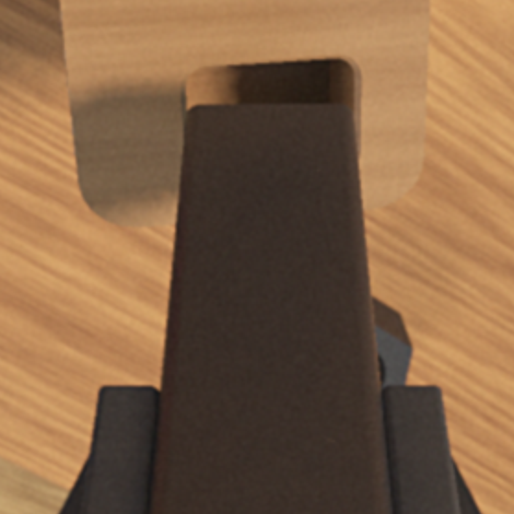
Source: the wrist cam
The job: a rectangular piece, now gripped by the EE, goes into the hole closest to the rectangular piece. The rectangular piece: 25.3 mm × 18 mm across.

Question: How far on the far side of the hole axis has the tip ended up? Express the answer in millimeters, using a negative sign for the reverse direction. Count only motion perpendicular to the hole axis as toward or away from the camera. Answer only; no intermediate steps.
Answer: -2.7

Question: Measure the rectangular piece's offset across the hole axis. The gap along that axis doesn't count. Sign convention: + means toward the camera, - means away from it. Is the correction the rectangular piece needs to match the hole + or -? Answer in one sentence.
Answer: The correction is -.

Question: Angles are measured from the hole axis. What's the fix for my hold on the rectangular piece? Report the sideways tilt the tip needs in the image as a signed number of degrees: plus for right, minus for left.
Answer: -8°

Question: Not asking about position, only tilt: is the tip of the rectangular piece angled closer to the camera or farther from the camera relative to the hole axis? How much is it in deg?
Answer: Closer, 2°

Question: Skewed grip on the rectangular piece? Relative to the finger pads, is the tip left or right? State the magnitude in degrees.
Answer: 0°

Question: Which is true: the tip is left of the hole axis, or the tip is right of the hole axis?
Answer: Left

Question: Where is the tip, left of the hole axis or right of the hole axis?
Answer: Left
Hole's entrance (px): (272, 121)
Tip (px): (270, 156)
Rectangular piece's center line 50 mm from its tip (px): (270, 361)
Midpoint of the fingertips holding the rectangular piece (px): (270, 427)
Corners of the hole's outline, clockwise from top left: (185, 70), (355, 58), (354, 170), (191, 182)
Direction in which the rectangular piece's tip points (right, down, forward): [0.00, -0.57, 0.82]
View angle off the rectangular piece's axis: 31°
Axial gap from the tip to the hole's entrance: 16.7 mm
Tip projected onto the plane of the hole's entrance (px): (257, 110)
